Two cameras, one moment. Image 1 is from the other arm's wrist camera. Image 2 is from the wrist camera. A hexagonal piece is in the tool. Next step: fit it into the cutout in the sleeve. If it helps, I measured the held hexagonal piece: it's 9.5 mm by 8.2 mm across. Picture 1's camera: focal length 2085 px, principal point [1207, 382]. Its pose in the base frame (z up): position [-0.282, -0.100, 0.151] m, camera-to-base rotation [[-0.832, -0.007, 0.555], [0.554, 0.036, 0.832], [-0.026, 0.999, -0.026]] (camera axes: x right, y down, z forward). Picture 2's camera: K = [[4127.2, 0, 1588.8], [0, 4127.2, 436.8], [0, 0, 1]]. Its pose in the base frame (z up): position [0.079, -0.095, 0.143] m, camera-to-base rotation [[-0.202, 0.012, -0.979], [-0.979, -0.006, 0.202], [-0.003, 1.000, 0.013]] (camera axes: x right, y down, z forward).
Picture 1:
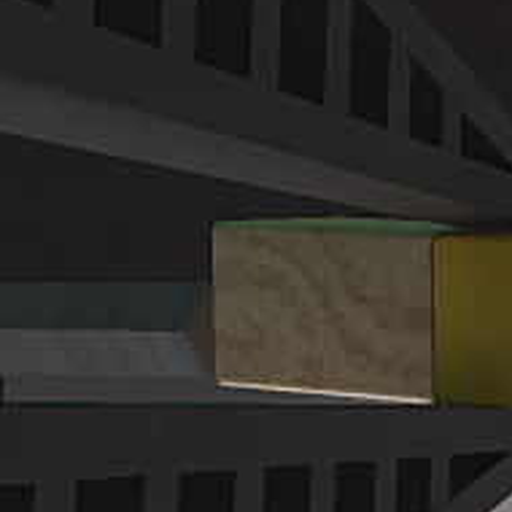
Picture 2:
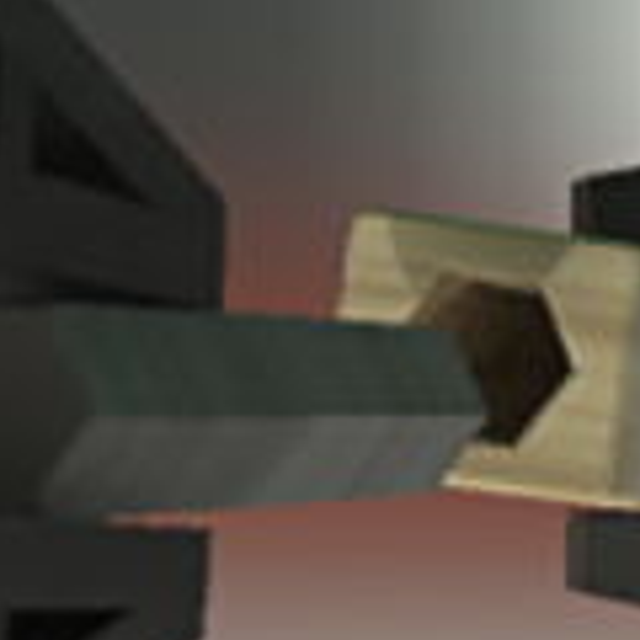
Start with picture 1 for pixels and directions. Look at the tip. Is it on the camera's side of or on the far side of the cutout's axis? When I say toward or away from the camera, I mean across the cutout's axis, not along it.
Far side
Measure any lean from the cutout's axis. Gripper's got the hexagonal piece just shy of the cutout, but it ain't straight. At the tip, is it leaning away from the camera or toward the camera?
Toward
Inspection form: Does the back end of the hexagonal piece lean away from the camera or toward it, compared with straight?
The back end leans 2° away from the camera.
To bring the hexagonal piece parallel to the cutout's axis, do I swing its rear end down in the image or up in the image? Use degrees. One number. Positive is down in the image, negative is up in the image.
-3
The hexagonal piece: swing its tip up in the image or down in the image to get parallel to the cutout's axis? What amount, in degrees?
Down, 3°
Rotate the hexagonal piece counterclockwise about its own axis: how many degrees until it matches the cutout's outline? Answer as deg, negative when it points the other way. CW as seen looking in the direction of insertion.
-2
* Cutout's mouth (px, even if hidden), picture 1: [281, 298]
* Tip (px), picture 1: [229, 329]
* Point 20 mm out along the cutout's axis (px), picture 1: [107, 286]
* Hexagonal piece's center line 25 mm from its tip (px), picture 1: [28, 327]
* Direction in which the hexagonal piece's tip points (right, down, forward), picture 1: [0.92, 0.02, -0.38]
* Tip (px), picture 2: [396, 406]
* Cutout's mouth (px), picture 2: [479, 355]
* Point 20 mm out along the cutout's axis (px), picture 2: [373, 330]
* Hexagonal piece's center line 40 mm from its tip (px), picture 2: [98, 407]
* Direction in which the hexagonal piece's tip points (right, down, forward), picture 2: [0.01, -0.01, 1.00]
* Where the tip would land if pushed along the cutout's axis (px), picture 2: [436, 413]
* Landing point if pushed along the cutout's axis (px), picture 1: [297, 334]
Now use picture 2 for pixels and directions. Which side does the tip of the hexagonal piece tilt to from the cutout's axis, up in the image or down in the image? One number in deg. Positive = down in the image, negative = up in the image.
-3
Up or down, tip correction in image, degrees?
Down 3°
